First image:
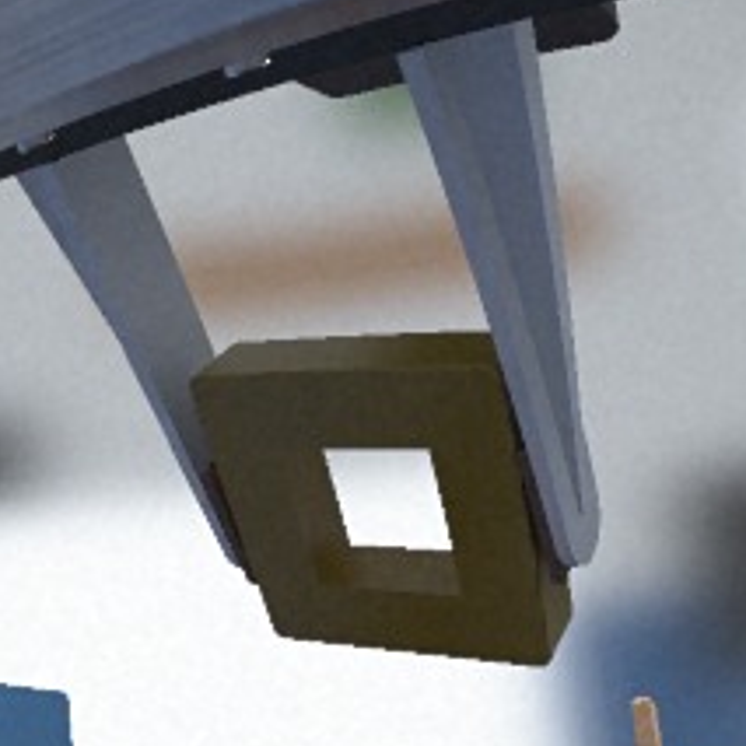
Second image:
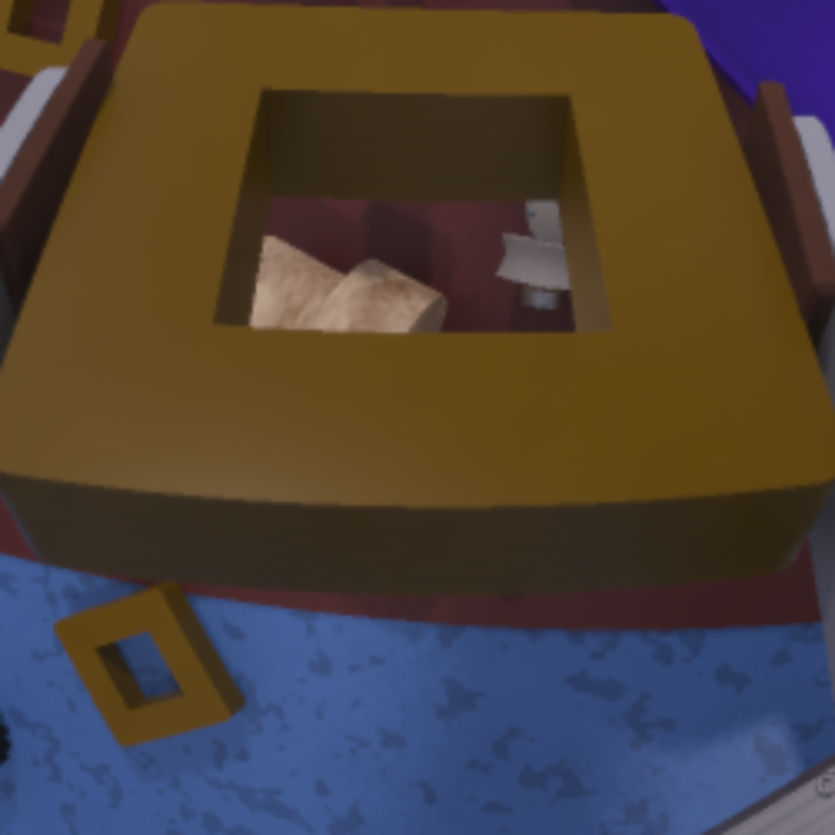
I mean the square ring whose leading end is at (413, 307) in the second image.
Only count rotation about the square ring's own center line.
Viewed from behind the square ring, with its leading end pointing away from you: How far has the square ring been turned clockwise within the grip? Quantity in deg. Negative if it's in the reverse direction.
-5
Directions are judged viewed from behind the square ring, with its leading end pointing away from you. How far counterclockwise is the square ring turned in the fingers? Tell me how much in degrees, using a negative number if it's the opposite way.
5
